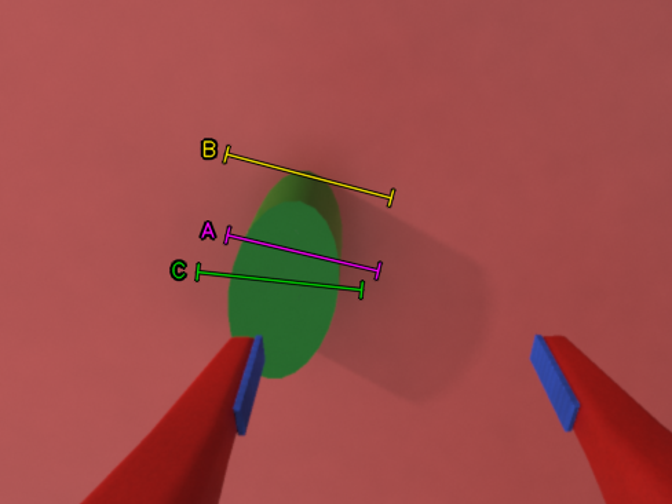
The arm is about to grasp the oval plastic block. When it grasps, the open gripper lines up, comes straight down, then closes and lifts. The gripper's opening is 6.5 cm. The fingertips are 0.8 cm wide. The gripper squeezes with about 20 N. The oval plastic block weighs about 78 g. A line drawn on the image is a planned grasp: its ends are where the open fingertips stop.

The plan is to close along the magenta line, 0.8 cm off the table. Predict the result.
It's held firmly, and lifts cleanly.
